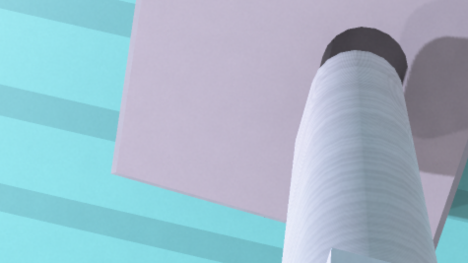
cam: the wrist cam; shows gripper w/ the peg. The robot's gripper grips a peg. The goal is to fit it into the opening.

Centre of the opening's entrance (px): (356, 96)
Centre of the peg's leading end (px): (347, 124)
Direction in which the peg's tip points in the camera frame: [-0.01, -0.45, 0.89]
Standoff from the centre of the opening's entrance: 16.5 mm
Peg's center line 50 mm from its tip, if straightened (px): (309, 241)
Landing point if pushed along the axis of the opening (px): (356, 96)
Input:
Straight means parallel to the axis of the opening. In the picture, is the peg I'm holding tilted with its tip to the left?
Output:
Yes
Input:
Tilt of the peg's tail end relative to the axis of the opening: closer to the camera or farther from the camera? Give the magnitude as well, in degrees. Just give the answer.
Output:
Closer, 3°
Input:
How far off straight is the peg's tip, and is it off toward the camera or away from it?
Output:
3°, away from the camera
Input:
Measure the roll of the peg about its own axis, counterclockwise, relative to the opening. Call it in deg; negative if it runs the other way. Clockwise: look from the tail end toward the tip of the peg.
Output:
-2
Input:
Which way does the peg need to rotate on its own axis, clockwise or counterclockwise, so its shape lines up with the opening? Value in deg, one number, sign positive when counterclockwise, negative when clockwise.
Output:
2
